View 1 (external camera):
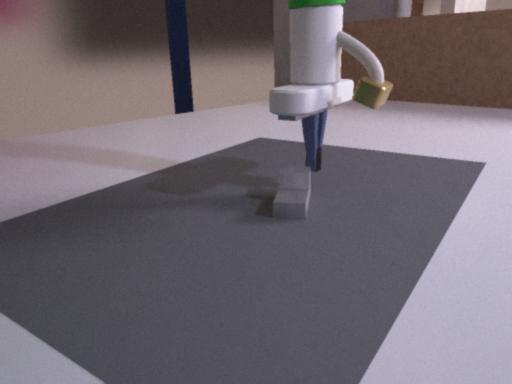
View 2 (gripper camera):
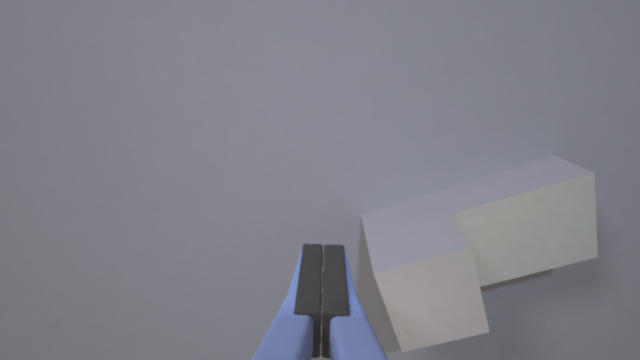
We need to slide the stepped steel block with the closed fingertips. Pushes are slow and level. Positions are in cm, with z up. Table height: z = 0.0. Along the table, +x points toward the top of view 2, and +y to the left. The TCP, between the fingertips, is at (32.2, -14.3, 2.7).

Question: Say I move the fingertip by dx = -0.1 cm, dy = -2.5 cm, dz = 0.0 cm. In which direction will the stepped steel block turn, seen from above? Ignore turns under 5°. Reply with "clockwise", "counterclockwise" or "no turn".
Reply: no turn
